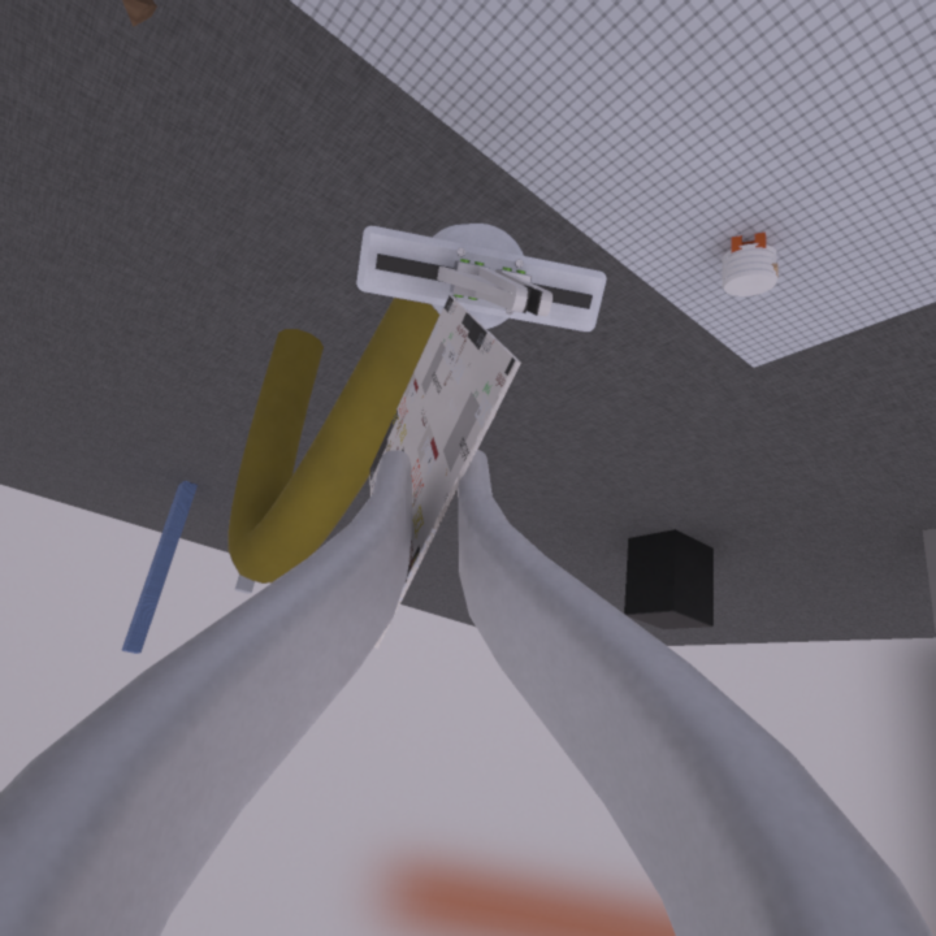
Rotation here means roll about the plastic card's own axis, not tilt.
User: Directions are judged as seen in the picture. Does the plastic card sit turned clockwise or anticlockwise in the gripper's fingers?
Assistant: clockwise

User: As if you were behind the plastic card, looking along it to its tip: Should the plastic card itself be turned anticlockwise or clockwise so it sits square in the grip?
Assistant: anticlockwise

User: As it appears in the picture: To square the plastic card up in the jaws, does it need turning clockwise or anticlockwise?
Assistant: anticlockwise
